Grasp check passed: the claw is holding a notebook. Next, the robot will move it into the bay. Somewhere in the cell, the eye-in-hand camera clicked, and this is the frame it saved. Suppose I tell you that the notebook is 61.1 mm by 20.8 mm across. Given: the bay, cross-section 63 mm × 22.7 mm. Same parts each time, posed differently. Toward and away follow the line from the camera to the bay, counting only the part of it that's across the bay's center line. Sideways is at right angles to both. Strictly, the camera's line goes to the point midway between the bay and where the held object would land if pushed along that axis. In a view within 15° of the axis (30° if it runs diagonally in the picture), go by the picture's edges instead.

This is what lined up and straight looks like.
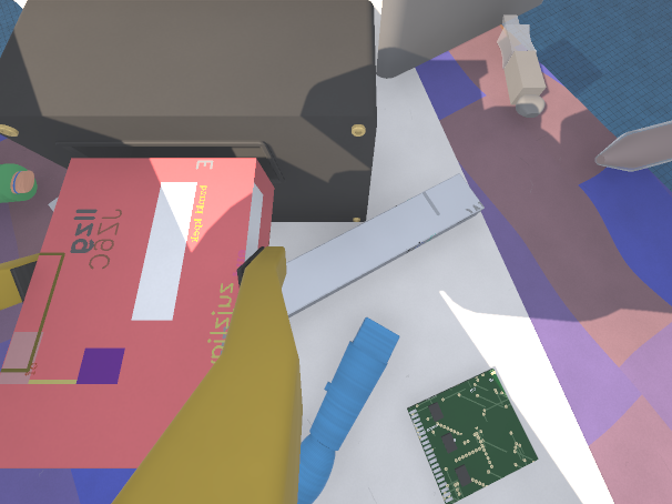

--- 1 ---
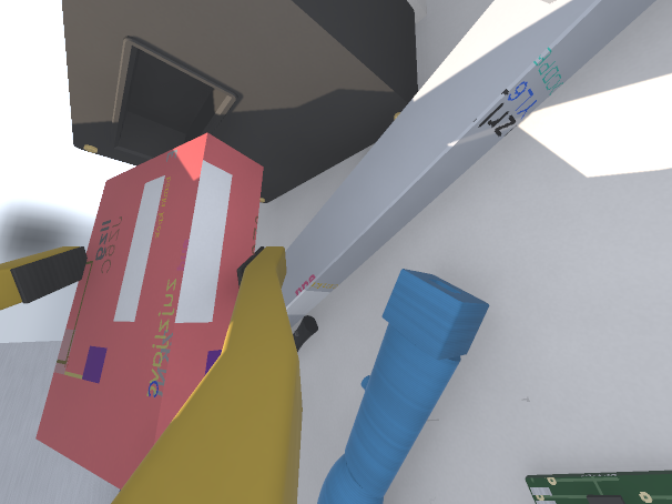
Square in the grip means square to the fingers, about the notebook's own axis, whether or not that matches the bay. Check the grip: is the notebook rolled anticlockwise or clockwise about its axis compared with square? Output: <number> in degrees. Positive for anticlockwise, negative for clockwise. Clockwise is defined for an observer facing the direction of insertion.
28

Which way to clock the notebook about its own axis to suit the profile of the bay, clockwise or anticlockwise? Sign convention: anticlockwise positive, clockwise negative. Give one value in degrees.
18

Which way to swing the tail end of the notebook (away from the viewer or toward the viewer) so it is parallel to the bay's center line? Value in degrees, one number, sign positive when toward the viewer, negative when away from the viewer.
-1

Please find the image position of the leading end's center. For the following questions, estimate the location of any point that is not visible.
(180, 173)

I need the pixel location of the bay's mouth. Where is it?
(164, 126)

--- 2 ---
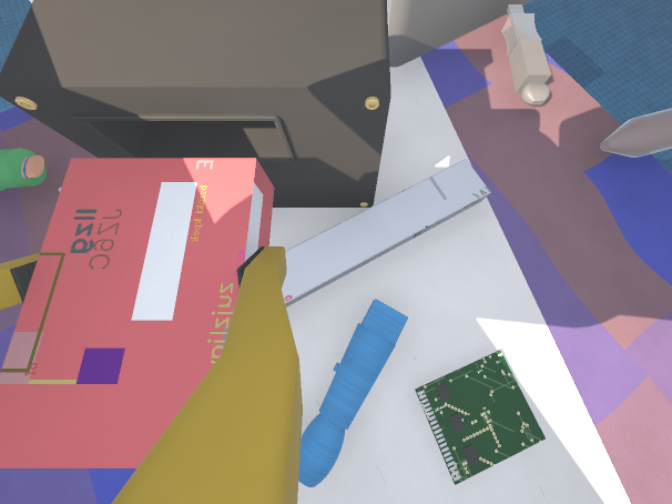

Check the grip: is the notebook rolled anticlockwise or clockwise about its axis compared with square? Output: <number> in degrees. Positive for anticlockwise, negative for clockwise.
0

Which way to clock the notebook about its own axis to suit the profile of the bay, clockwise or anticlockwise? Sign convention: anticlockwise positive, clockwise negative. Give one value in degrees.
0

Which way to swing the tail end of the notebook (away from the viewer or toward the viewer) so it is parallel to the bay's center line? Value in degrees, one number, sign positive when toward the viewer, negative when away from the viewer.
0

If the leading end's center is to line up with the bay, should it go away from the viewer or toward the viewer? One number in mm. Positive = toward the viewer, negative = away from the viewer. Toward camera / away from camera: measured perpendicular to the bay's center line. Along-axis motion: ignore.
3.5

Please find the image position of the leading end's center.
(183, 174)

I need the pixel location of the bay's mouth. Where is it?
(197, 144)

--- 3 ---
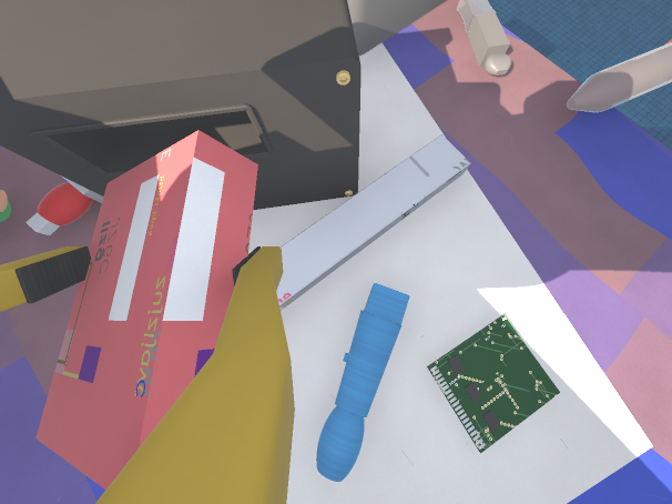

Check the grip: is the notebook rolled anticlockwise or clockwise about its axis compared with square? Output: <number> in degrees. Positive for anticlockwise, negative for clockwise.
31

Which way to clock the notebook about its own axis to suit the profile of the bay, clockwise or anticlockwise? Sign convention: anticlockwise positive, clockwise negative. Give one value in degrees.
-31

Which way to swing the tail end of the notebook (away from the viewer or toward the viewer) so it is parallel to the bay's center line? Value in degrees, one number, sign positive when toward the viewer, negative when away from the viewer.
5

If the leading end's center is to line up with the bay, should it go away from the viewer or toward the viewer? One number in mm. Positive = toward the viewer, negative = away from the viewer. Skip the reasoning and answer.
3.2

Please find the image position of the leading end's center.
(178, 174)

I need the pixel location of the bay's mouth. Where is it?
(169, 147)
